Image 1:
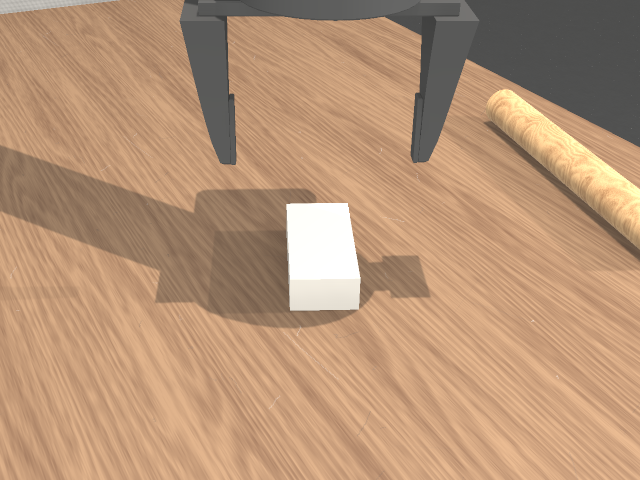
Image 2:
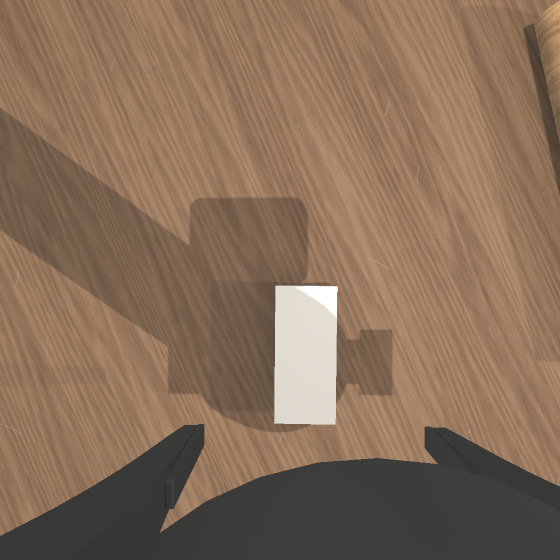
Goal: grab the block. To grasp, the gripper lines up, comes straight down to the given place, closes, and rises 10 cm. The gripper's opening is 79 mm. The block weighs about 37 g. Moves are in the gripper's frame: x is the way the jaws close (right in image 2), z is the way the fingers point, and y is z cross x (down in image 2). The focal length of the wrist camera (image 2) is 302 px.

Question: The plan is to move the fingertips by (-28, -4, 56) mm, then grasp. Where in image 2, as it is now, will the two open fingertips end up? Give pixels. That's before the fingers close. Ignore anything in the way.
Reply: (180, 372) and (324, 373)

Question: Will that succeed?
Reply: No
